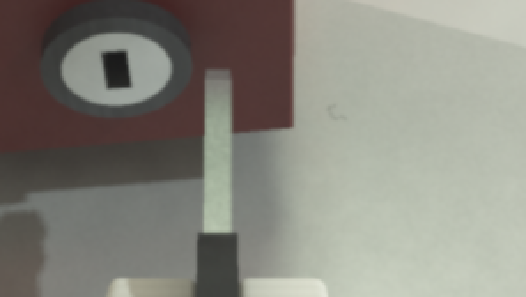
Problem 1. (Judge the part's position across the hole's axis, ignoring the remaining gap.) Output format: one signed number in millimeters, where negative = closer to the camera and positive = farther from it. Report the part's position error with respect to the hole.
-0.9
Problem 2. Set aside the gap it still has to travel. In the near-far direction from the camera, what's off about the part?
It's too near the camera.
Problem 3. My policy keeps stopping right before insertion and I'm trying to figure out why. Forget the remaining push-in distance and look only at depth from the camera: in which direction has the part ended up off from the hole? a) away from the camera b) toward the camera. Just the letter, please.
b
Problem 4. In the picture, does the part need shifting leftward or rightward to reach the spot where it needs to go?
It needs shifting leftward.
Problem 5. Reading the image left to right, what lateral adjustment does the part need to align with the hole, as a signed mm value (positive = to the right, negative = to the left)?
-11.3 mm
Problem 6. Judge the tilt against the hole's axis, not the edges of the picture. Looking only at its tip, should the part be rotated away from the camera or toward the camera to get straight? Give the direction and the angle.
Away from the camera, 3.3°
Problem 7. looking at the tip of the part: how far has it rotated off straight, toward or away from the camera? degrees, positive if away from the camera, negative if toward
-3.3°
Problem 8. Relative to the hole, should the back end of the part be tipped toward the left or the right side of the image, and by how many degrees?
Toward the right side, 4.3 degrees
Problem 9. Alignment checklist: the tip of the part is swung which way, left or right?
right
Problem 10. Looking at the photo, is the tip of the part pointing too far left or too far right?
It's pointing too far right.
